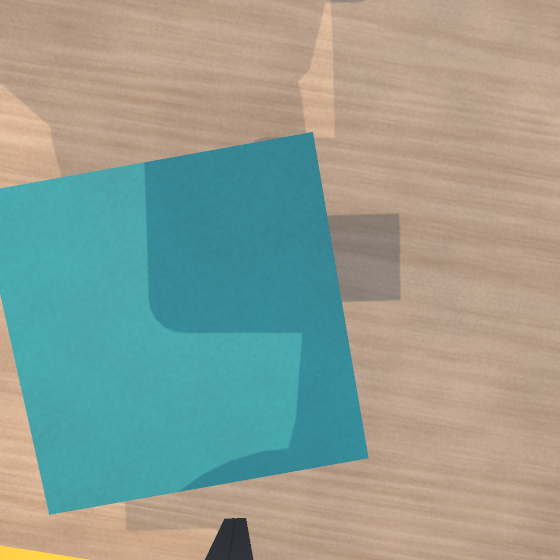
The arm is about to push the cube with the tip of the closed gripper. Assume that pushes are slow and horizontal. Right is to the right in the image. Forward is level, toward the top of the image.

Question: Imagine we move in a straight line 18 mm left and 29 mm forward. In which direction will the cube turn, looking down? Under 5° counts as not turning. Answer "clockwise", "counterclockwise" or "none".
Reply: clockwise

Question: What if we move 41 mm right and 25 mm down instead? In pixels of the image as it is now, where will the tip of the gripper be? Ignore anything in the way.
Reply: [401, 479]

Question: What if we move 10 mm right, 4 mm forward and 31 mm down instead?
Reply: [282, 456]

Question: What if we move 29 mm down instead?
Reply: [244, 471]

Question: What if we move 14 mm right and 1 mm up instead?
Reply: [303, 536]
